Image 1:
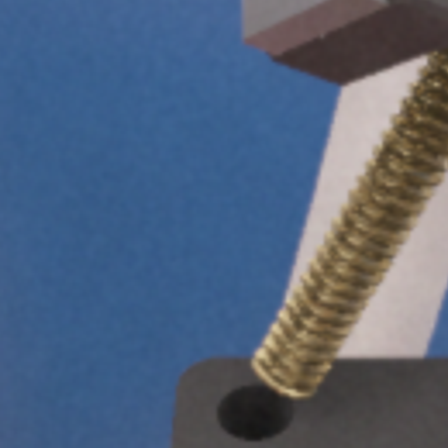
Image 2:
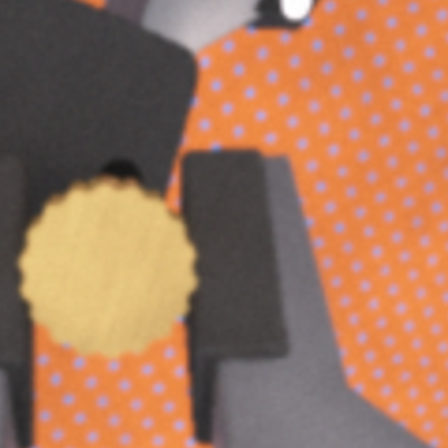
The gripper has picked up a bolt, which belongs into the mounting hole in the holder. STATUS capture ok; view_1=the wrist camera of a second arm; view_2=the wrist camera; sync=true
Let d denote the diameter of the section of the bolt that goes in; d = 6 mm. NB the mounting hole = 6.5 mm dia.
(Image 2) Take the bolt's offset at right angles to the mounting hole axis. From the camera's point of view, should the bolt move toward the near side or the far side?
Toward the far side.
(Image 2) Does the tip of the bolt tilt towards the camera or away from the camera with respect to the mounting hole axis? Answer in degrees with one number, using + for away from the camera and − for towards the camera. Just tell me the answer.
31.1
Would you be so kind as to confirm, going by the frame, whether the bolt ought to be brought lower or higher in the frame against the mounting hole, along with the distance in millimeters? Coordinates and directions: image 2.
Higher, 1.9 mm
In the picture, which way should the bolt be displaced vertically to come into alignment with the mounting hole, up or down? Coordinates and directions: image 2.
Up
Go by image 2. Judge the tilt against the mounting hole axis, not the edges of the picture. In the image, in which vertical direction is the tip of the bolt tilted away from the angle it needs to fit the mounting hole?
Up
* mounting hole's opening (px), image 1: [255, 412]
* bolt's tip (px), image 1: [283, 377]
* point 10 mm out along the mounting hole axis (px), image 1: [248, 322]
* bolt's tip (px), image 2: [105, 201]
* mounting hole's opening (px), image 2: [120, 185]
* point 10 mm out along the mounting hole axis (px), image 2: [169, 190]
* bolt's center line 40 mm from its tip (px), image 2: [107, 262]
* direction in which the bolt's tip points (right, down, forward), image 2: [-0.01, -0.14, 0.99]
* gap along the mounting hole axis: 1.5 mm
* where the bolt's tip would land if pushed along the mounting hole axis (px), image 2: [98, 200]
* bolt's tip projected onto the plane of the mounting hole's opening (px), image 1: [283, 391]
